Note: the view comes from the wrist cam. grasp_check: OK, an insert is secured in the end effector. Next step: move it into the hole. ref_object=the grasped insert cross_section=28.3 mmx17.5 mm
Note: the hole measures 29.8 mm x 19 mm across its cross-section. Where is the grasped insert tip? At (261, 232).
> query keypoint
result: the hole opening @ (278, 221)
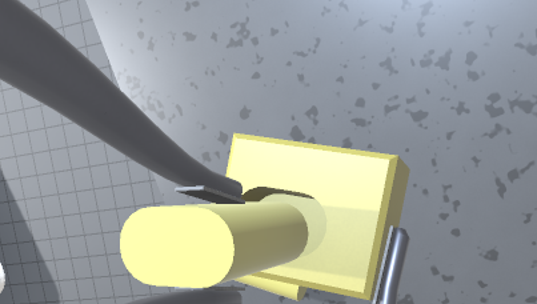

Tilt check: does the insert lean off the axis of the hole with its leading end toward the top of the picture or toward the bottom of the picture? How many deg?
Up, 9°
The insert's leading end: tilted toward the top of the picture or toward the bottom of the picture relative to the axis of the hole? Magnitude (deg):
Up, 9°
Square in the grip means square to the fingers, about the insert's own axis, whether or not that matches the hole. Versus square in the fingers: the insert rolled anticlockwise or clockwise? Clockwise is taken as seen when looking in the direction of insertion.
Clockwise
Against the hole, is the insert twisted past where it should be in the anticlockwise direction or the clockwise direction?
anticlockwise
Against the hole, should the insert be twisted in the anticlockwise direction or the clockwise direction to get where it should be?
clockwise
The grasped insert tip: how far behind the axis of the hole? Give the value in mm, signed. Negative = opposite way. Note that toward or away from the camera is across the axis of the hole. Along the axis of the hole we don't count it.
2.5
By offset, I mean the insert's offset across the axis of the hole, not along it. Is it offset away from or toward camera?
Away
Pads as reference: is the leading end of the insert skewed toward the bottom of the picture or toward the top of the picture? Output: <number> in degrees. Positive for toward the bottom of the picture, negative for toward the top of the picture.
-9
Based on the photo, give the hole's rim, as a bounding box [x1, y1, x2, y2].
[231, 187, 326, 257]
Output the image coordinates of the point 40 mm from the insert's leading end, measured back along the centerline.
(195, 243)
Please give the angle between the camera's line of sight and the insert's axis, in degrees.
23°
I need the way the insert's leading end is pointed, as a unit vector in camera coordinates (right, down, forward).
[0.33, -0.13, 0.94]
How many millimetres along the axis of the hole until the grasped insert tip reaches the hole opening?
3.9 mm
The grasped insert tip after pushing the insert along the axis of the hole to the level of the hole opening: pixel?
(266, 233)
